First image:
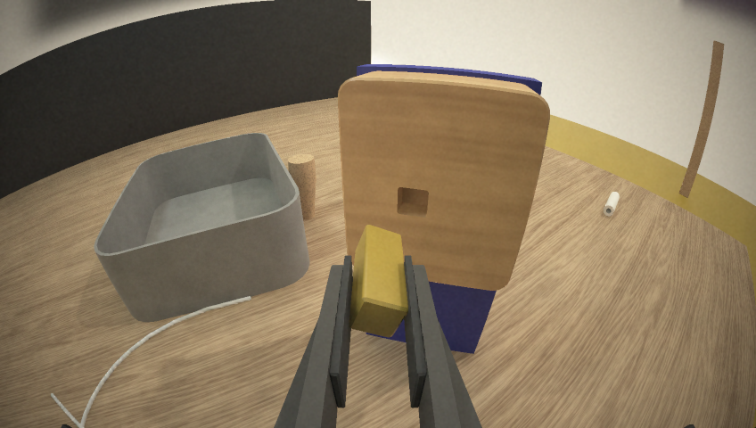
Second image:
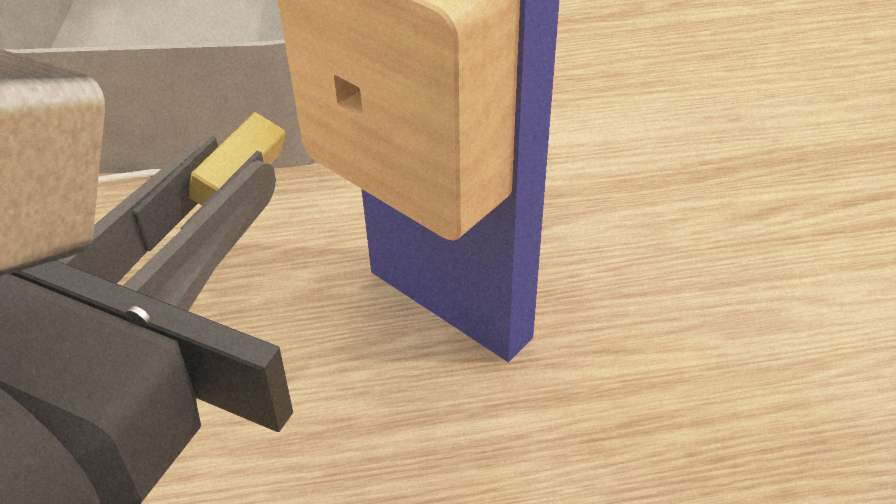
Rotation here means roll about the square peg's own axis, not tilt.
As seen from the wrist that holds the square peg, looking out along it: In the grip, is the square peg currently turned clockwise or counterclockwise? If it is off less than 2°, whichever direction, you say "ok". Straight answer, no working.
Clockwise
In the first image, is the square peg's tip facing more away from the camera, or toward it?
Away
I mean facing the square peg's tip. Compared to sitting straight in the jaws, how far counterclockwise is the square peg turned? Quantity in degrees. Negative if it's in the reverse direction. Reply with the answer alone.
20.9
